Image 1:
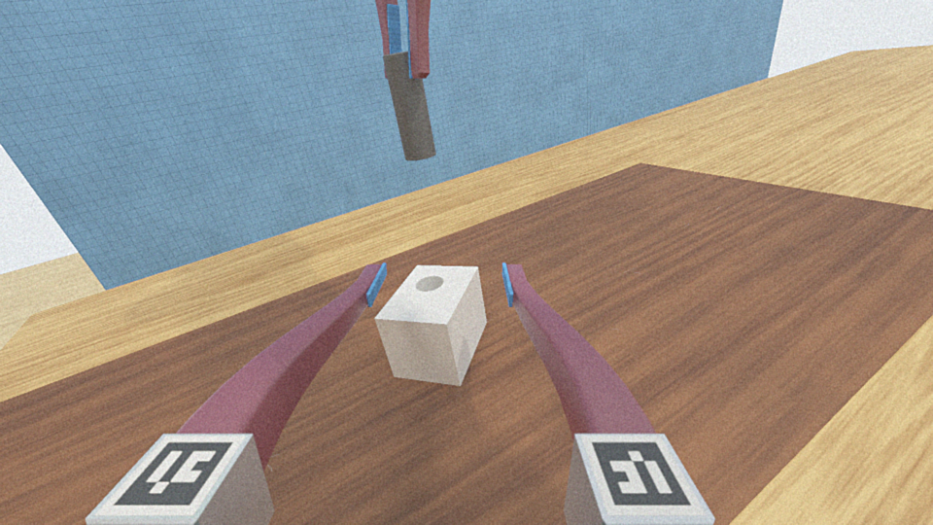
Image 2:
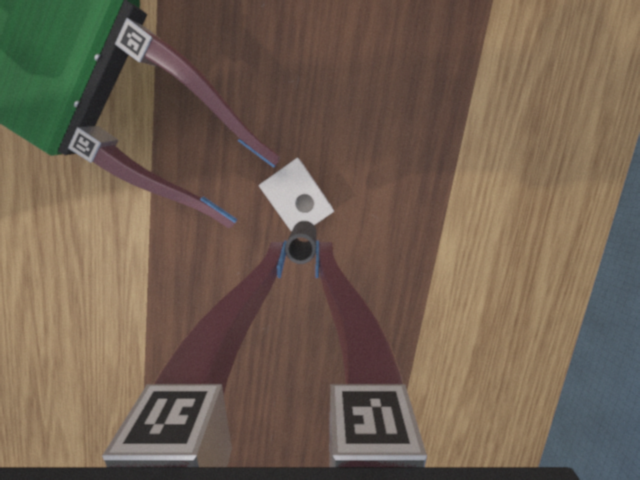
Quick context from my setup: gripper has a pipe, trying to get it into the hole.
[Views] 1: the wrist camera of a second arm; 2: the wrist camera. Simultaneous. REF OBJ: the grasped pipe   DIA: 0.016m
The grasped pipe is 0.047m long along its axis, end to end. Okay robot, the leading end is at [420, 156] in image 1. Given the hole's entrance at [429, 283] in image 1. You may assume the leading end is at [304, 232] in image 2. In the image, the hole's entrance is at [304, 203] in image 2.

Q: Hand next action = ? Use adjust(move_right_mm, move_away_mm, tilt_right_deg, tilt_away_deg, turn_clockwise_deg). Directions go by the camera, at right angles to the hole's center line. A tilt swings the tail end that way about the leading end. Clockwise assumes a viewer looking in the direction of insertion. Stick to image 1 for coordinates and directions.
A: adjust(-10.1, -8.2, 0, 0, 0)
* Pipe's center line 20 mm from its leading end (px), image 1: [412, 115]
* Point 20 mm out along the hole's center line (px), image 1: [422, 252]
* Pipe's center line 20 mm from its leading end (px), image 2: [303, 238]
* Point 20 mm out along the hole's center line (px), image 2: [303, 205]
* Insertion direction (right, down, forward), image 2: [-0.01, -0.20, 0.98]
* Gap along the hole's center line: 69.0 mm
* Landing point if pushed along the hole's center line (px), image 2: [307, 218]
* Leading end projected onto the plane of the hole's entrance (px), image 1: [445, 272]
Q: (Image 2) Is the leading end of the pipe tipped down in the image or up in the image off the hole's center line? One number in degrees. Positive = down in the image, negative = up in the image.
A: -0.4
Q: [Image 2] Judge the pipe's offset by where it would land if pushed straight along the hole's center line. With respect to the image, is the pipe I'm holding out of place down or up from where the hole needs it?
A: down
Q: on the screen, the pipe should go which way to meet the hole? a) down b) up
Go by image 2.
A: b
